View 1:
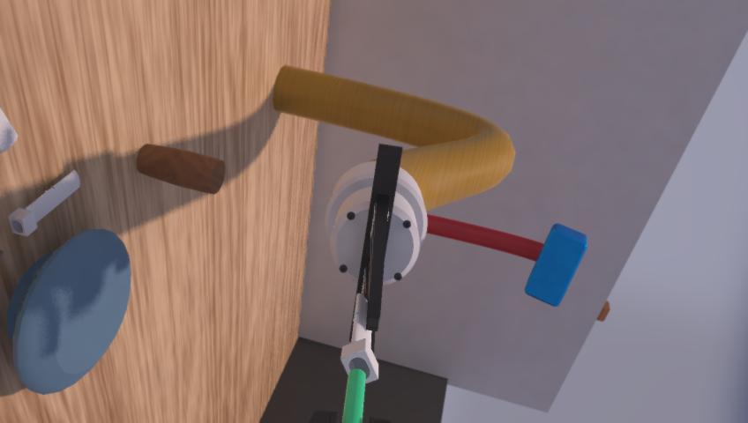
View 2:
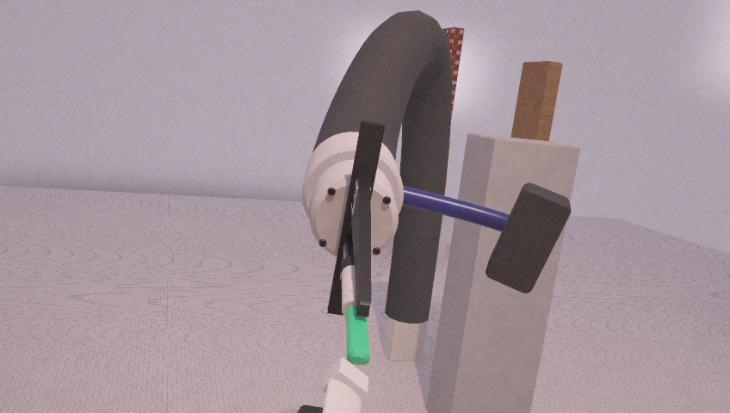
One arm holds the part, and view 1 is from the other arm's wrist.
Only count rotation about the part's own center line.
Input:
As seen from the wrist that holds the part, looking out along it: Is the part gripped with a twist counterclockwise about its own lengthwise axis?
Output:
No
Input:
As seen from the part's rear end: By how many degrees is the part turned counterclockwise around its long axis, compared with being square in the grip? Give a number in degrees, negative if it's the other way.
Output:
-31
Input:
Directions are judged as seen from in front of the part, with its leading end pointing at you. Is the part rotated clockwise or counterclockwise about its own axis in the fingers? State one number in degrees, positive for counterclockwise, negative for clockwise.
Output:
31
